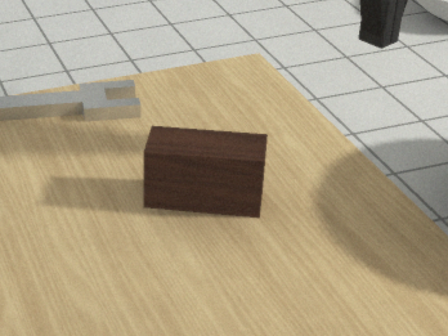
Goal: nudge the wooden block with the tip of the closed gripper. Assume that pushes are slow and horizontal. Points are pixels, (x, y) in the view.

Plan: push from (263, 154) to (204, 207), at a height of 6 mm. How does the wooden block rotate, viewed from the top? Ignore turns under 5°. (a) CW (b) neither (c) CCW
a
